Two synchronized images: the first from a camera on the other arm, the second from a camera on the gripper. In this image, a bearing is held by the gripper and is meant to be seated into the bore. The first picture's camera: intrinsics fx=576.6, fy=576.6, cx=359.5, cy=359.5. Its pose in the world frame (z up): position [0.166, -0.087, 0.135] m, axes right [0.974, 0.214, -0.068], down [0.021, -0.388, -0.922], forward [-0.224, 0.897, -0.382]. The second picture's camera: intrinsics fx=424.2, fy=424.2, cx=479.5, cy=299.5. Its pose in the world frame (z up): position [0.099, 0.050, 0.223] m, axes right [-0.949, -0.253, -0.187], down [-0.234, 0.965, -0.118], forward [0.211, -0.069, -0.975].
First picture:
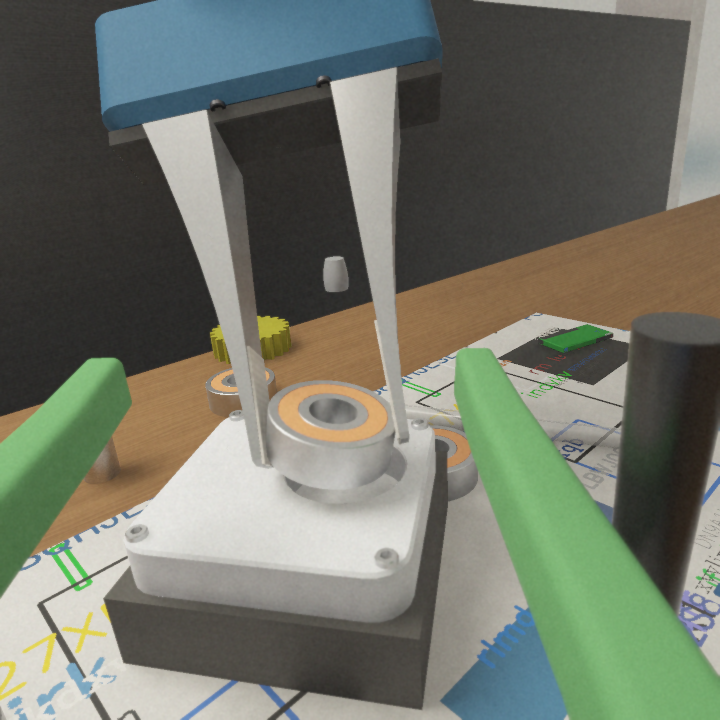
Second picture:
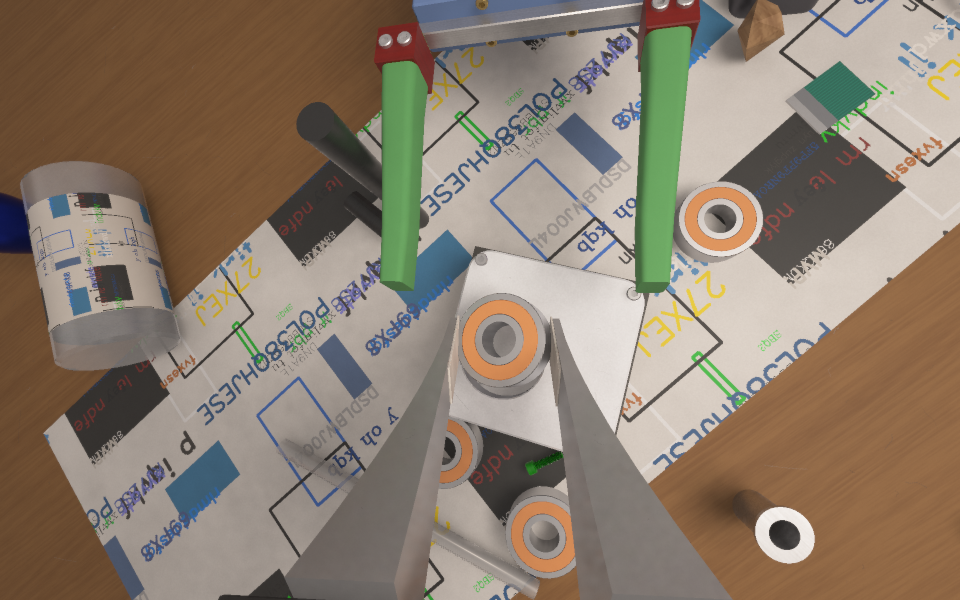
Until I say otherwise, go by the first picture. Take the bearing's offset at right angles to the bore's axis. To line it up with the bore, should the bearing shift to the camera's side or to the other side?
the other side
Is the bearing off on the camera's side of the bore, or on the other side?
the camera's side
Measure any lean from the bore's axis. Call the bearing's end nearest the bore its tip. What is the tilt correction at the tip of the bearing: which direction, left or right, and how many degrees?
Right, 11°
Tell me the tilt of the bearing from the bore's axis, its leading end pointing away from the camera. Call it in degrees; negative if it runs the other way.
4
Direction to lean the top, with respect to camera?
Away from the camera.
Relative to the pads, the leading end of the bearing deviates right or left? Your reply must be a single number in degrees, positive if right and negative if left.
-18
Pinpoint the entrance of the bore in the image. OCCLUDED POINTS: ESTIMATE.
[345, 465]
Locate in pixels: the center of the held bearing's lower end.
[328, 449]
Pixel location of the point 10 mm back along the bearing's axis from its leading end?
[332, 420]
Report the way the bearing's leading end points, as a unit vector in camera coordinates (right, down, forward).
[-0.12, 0.89, 0.43]
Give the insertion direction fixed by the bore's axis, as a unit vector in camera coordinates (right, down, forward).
[0.07, 0.92, 0.38]
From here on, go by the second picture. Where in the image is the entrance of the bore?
[502, 355]
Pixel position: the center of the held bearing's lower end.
[509, 342]
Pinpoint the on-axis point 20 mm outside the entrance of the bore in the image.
[495, 355]
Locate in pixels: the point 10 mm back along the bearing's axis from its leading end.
[501, 340]
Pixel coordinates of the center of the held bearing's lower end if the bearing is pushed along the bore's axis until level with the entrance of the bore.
[511, 342]
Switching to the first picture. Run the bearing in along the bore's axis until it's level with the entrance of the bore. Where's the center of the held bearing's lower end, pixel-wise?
[331, 476]
